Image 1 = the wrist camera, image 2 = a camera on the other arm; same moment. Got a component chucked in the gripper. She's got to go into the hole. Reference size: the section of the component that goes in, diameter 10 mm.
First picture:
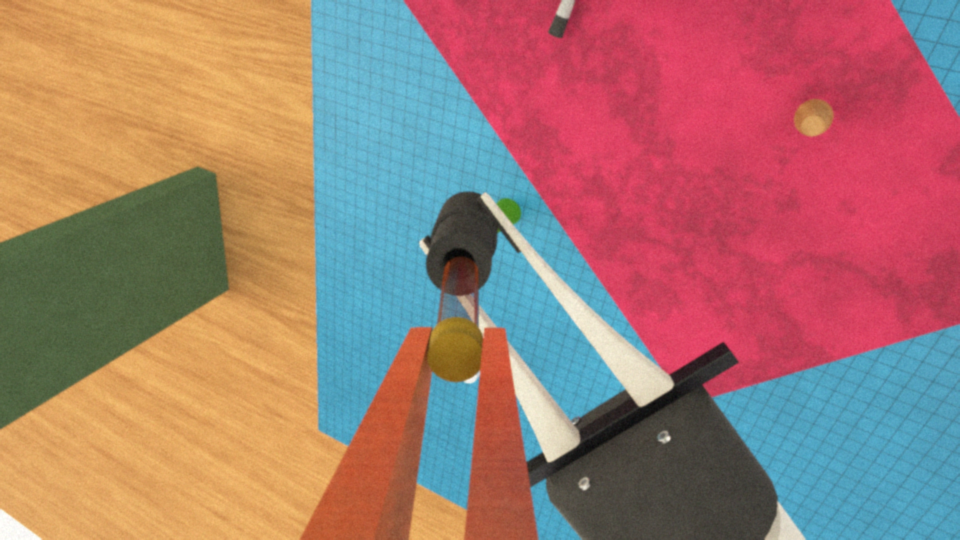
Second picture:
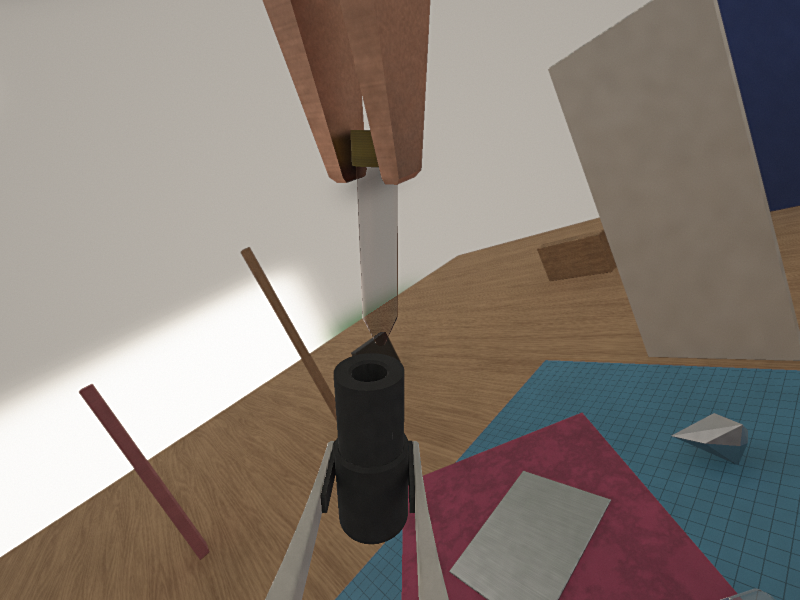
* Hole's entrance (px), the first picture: [458, 265]
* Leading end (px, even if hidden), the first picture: [461, 262]
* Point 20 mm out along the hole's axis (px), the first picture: [453, 287]
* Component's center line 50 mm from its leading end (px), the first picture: [456, 342]
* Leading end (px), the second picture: [380, 343]
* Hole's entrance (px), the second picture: [369, 370]
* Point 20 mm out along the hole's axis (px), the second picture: [367, 307]
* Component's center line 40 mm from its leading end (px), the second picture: [378, 204]
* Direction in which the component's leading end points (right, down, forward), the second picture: [0.00, 0.91, 0.41]
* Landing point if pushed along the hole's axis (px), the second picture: [381, 367]
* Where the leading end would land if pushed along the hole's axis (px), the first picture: [463, 254]

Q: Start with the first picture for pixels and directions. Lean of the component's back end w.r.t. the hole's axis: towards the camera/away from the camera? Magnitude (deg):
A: Away, 2°

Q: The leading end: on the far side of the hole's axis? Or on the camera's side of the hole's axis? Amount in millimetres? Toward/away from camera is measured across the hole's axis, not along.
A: Camera's side, 3.9 mm

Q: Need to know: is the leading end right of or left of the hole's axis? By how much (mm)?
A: Right, 0.8 mm

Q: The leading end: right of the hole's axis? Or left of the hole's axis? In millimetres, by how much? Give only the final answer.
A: Right, 0.8 mm

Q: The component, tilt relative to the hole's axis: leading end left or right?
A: Left

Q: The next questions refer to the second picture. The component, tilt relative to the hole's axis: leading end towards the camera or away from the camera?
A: Away
